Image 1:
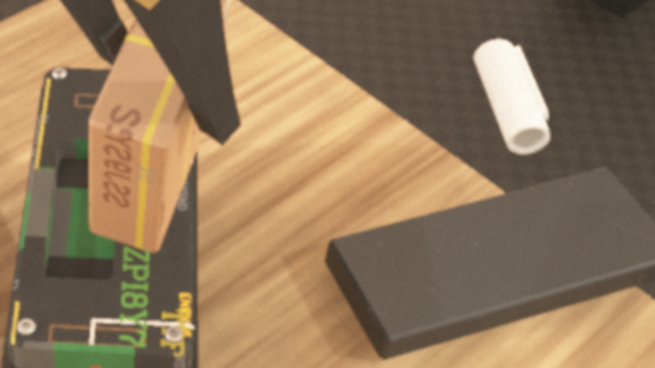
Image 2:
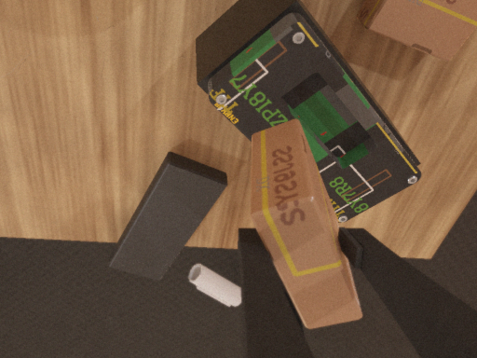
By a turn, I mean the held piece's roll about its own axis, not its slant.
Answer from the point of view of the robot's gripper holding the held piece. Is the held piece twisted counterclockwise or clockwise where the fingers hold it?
counterclockwise
